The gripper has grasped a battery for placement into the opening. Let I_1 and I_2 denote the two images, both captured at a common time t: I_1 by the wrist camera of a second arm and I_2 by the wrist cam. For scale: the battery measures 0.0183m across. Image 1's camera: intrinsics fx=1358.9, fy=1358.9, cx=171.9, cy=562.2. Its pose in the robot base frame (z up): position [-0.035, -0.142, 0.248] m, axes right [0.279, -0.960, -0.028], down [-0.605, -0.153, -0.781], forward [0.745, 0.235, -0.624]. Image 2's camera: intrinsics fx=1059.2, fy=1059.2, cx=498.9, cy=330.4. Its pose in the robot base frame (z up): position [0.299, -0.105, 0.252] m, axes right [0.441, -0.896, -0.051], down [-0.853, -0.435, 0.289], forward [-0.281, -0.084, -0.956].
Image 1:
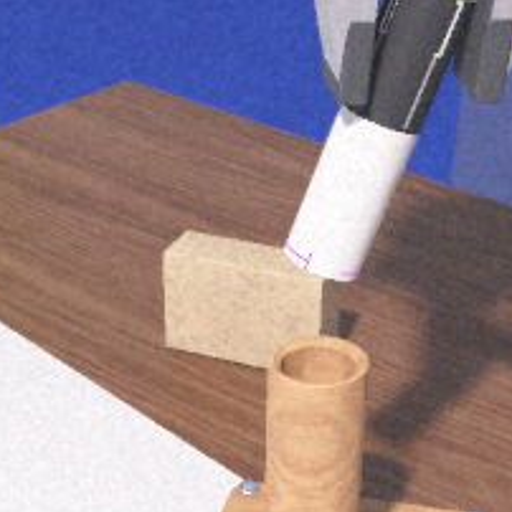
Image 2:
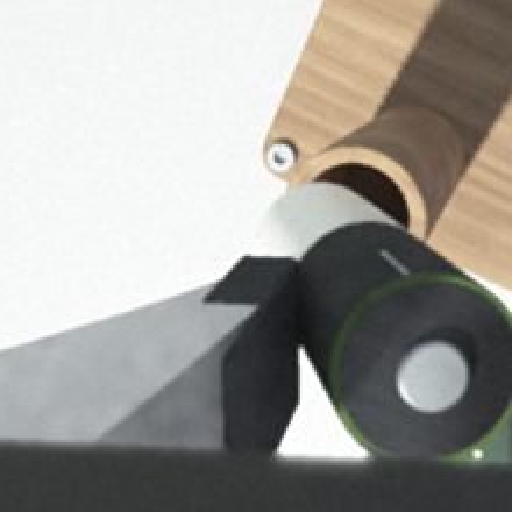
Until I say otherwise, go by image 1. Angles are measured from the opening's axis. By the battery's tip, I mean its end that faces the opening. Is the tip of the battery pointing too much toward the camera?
Yes

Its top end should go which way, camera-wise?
Toward the camera.

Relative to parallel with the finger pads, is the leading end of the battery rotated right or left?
Left

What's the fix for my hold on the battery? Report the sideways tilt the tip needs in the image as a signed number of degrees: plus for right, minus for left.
20°

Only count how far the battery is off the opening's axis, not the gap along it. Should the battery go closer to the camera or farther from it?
Closer

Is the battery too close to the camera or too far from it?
Too far
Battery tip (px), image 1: x=320, y=263
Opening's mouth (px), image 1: x=318, y=359
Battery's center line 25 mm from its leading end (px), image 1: x=362, y=163
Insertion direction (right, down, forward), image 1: [0.03, 0.78, 0.62]
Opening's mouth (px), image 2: x=353, y=219
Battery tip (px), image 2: x=319, y=245
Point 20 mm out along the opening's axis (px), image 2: x=329, y=244
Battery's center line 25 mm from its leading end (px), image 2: x=350, y=280
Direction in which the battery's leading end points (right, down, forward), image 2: [-0.31, -0.25, 0.92]
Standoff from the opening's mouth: 25 mm
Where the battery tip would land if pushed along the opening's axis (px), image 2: x=351, y=213
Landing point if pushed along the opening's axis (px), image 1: x=316, y=357

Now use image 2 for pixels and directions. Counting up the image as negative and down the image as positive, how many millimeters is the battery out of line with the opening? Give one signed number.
-1 mm

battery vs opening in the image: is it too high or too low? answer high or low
high

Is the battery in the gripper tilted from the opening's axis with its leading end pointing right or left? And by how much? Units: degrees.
21° left

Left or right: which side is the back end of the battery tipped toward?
Right
